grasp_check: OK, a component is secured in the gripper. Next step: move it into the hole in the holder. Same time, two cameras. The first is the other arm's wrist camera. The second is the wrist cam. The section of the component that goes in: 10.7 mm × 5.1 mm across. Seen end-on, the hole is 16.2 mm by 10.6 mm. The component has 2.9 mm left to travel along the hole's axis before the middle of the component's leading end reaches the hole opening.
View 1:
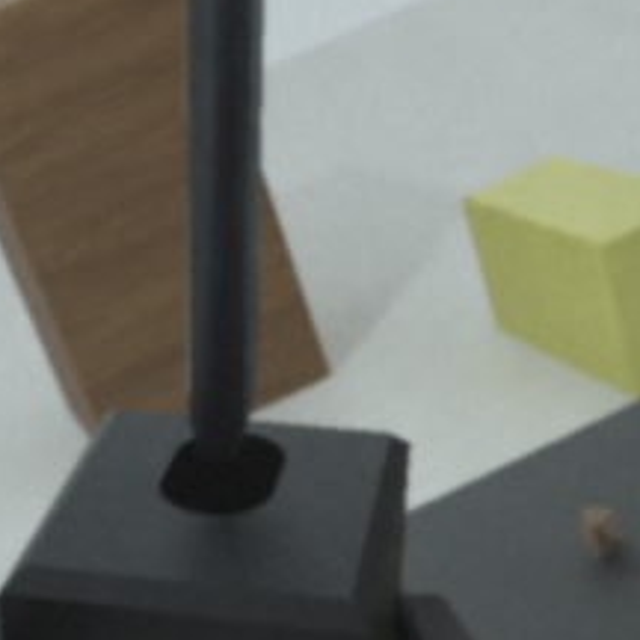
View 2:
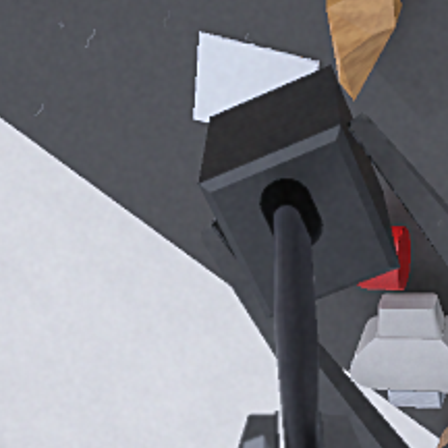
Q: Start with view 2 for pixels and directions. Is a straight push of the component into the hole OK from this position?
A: Yes. It's lined up and straight, so guide it straight in.
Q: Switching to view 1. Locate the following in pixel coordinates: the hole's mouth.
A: (223, 471)
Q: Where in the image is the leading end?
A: (222, 445)
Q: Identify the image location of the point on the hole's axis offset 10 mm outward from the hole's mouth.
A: (223, 371)
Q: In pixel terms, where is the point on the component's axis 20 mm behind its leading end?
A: (224, 232)
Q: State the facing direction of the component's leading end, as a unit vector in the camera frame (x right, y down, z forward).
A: [0.01, 0.86, 0.50]
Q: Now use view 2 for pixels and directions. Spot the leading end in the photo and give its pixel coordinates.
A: (292, 222)
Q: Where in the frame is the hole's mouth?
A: (291, 214)
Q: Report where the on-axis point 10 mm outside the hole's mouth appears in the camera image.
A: (292, 235)
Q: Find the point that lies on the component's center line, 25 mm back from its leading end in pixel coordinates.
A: (294, 277)
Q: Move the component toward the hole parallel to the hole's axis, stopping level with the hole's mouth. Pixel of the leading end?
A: (292, 216)
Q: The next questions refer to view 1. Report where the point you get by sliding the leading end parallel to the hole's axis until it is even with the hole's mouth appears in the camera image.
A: (222, 472)
